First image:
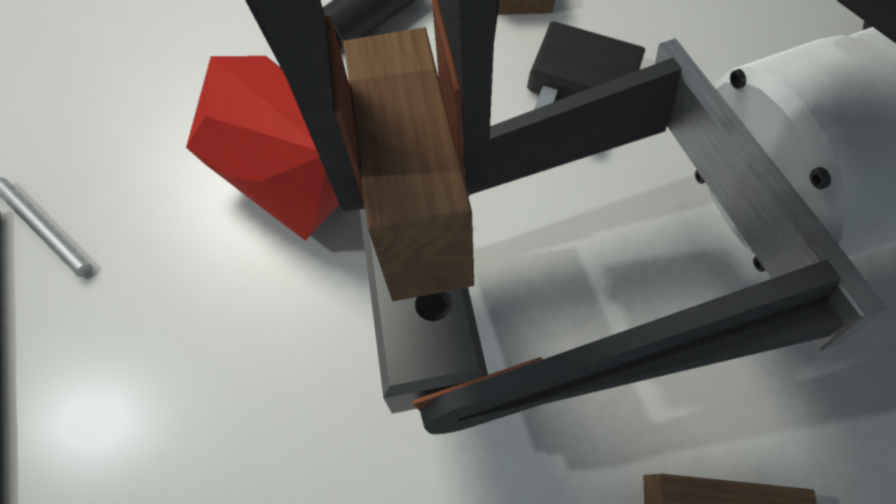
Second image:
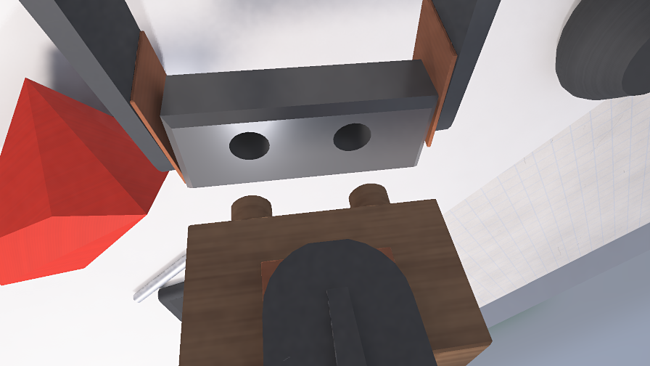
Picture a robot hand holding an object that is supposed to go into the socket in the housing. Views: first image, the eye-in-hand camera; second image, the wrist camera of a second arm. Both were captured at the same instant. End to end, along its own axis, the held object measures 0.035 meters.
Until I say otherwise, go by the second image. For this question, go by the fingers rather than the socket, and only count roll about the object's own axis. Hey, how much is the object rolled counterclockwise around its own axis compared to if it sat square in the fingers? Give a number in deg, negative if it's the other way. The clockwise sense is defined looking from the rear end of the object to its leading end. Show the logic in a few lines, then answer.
Across its leading end, its midline runs from (231, 207) to (384, 191)
Square in the fingers, that would run from (231, 206) to (384, 191)
So it's rolled about 1° counterclockwise
Answer: 1
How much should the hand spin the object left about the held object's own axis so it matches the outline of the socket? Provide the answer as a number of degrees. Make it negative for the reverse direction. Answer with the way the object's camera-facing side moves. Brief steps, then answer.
Across its leading end, its midline runs from (231, 207) to (384, 191)
Matched to the socket, that would run from (231, 207) to (384, 191)
So it's rolled about 0°
Answer: 0
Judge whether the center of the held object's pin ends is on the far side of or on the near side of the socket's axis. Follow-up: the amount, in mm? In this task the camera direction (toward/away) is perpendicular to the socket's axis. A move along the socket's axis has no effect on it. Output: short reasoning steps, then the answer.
The second image: leading end at (310, 199), socket at (301, 141)
The first image: leading end at (420, 224), socket at (425, 261)
Let g be the gap along the axis, d the offset away from the second image's camera, and s the offset to the right in the second image
s ≈ -0.2 mm
In the second image it looks 12.0 mm out along the axis: 0.72 g + 0.7 d = 12.0
In the first image it looks 0.3 mm across the axis (right is positive): -0.99 d + 0.1 s = 0.3
Solving: g = 17.0 mm, d = -0.3 mm
Answer: 0.3 mm to the near side
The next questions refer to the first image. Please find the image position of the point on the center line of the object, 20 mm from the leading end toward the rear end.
(410, 169)
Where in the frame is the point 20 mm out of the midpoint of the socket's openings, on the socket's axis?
(417, 218)
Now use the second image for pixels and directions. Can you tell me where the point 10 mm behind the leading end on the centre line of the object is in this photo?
(316, 240)
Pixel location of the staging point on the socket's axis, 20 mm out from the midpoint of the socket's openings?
(313, 211)
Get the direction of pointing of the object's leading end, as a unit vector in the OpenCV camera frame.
[-0.15, -0.78, 0.61]
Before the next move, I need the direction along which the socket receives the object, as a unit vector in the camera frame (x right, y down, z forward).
[-0.15, -0.78, 0.61]
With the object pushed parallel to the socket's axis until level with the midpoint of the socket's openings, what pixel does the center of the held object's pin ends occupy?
(300, 141)
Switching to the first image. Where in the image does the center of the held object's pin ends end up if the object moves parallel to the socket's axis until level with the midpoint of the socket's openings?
(426, 260)
